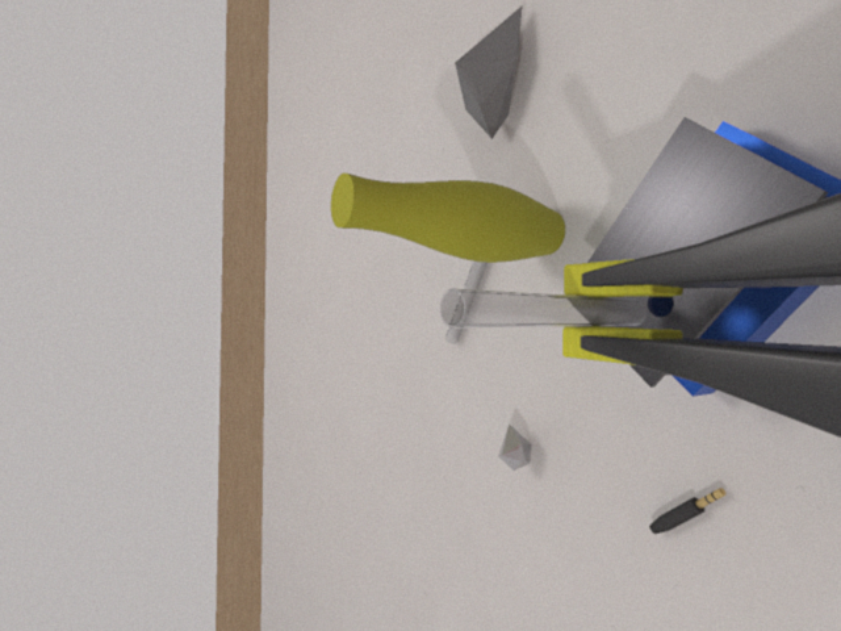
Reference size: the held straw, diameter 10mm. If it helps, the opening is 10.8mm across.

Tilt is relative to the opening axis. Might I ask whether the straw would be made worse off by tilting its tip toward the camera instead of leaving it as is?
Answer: No
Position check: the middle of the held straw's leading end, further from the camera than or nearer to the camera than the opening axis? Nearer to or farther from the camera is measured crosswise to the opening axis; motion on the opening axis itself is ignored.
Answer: further
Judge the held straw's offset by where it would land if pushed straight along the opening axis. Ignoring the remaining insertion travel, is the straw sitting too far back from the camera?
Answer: Yes.
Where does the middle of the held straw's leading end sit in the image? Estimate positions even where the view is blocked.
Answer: [633, 312]
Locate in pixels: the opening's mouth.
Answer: [660, 303]
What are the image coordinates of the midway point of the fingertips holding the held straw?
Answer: [579, 311]
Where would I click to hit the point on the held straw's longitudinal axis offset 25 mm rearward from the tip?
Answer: [595, 311]
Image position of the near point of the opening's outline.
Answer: [674, 303]
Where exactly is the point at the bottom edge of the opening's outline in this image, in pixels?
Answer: [659, 317]
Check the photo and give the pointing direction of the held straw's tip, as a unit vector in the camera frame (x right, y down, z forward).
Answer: [0.77, 0.02, 0.64]
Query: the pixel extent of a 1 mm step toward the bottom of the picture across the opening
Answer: 2.6
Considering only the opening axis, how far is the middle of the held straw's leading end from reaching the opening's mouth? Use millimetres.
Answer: 13.4 mm
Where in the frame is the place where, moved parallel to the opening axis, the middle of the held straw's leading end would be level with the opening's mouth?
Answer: [654, 312]
